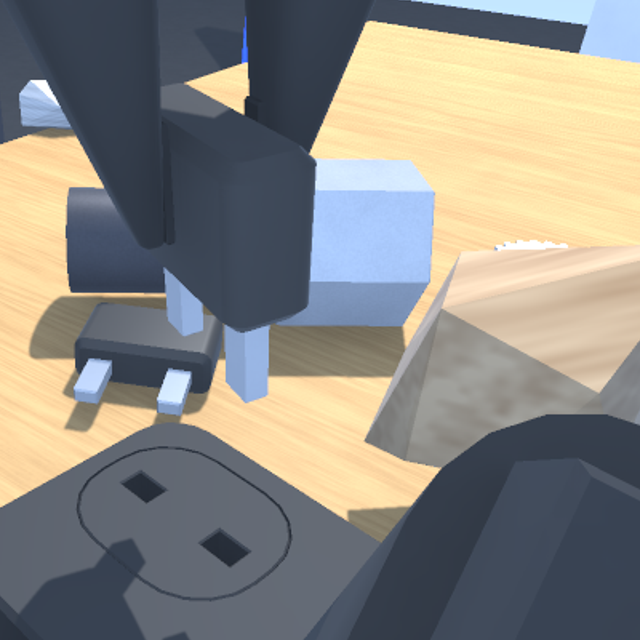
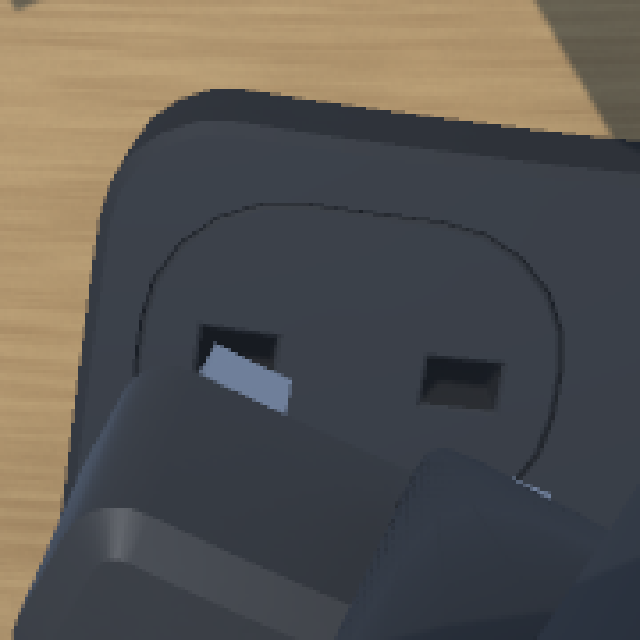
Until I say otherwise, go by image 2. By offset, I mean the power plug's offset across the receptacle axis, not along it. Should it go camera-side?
No.
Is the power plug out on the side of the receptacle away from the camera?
No
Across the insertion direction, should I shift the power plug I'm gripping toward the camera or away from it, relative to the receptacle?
I should shift it away from the camera.
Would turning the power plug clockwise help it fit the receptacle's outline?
No.
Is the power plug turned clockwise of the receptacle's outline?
Yes.
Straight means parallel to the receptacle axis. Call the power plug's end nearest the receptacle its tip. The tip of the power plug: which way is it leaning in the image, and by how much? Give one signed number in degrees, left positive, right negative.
-4°
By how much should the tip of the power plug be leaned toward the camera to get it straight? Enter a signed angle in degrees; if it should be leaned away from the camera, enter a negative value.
-4°
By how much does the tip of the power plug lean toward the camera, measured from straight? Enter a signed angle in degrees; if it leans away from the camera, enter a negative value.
4°
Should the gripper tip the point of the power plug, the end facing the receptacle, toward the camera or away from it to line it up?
Away from it
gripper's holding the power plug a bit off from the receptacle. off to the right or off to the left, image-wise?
to the right
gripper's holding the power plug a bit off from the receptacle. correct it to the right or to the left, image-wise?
to the left
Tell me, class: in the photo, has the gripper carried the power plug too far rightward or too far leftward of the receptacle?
It has carried it too far rightward.
